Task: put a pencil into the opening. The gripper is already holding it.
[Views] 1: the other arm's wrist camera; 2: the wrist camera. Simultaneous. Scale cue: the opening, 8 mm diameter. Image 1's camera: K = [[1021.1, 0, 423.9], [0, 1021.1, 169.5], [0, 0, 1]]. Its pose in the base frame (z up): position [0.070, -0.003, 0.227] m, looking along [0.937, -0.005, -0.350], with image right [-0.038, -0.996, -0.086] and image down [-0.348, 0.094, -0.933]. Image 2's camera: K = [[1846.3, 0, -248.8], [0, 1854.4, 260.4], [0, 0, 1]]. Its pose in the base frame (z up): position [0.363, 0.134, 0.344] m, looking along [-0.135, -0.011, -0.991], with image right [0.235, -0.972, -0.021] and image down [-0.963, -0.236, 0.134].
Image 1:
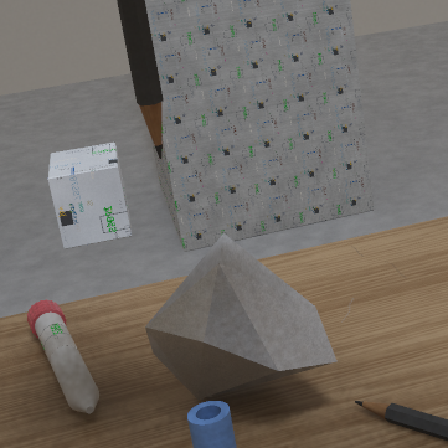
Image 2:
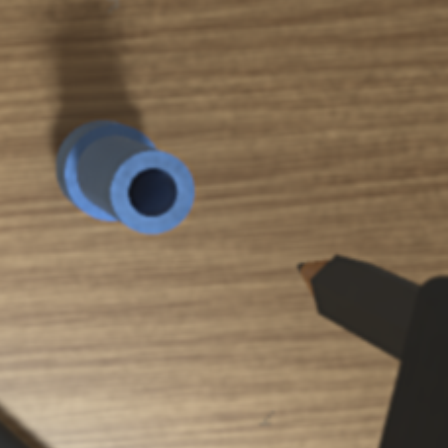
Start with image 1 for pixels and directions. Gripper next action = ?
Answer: It's lined up and straight, so push it straight in.
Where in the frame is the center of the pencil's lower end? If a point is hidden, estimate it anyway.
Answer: [160, 158]
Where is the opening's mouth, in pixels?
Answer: [208, 412]
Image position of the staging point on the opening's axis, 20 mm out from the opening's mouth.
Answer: [198, 357]
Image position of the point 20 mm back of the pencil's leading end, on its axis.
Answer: [148, 91]
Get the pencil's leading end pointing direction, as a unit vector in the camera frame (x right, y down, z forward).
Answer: [0.09, 0.93, 0.35]
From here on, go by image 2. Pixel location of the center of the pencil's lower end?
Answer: [300, 266]
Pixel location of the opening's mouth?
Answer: [152, 192]
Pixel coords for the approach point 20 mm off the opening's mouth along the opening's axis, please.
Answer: [178, 205]
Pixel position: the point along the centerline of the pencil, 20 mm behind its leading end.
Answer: [353, 293]
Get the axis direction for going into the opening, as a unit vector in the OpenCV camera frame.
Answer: [0.02, -0.13, 0.99]
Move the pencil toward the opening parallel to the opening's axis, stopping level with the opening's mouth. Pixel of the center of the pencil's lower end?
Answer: [153, 192]
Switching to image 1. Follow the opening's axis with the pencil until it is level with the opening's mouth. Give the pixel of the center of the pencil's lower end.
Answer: [208, 412]
